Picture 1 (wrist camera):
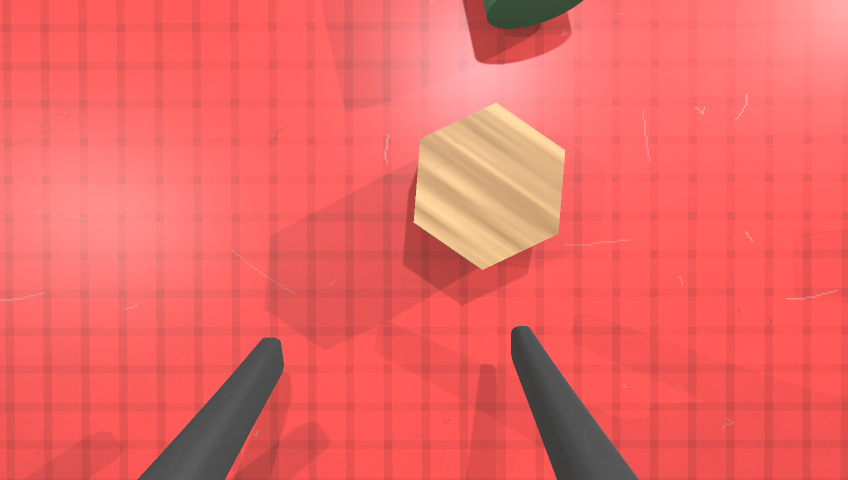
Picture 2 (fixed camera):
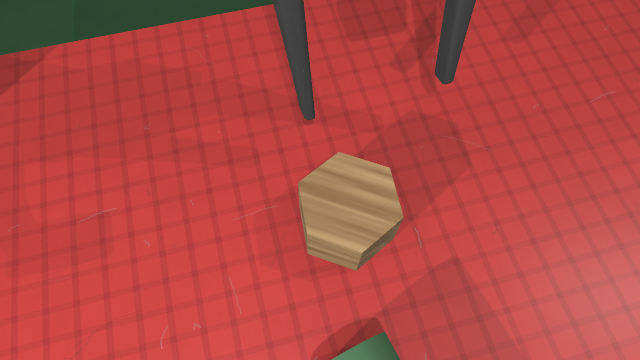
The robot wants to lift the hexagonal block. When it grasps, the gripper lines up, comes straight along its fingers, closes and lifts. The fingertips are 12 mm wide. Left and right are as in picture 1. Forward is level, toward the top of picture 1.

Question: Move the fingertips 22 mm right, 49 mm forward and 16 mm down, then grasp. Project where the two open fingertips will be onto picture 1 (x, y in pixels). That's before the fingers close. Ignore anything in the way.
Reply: (364, 187) and (570, 178)

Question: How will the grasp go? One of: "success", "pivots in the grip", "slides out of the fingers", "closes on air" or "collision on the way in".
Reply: success

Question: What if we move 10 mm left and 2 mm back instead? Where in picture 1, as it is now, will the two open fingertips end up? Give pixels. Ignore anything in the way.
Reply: (247, 359) and (475, 349)

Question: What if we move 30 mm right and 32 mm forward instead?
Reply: (386, 243) and (616, 233)

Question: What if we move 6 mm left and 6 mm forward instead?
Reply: (261, 333) and (490, 322)
